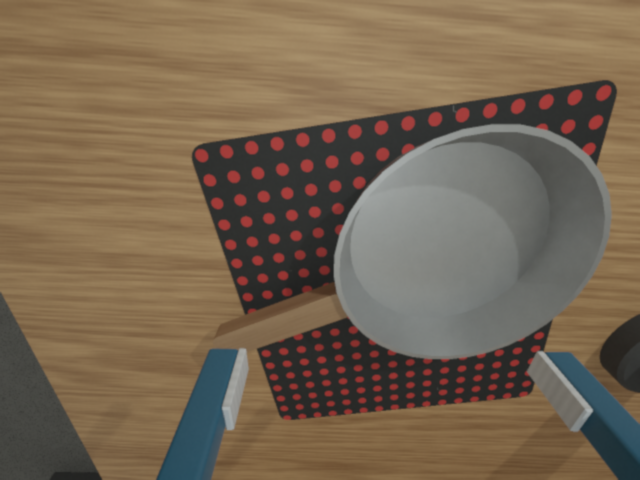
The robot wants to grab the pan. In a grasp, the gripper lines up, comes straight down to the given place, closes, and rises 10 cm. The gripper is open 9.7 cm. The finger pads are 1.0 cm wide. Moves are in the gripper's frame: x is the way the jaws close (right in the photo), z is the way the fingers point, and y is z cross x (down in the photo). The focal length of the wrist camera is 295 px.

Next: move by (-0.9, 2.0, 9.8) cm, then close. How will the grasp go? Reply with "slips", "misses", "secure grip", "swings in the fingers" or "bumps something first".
swings in the fingers
